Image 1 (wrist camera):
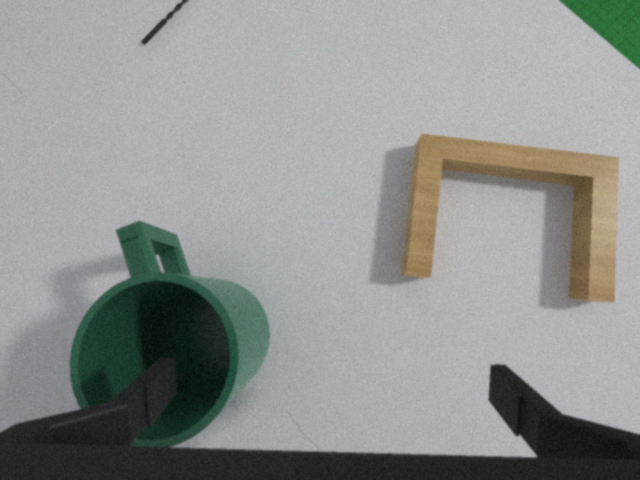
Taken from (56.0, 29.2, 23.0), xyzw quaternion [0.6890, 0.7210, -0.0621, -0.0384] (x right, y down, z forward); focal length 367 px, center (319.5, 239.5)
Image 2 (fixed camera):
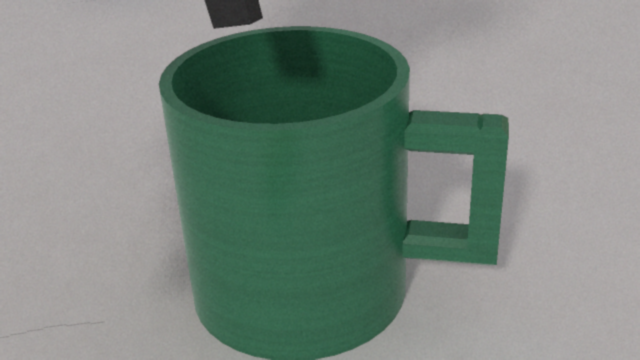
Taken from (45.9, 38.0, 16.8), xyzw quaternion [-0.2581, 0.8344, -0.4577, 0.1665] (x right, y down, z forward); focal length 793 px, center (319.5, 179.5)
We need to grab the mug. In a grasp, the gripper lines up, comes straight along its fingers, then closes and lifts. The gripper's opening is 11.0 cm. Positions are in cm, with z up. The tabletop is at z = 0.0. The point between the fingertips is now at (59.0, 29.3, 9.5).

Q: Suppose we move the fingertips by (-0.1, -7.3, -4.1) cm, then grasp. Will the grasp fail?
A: No

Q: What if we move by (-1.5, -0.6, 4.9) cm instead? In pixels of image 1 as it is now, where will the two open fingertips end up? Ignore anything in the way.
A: (70, 353) and (555, 362)

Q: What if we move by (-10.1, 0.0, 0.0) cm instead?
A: (202, 110) and (484, 109)
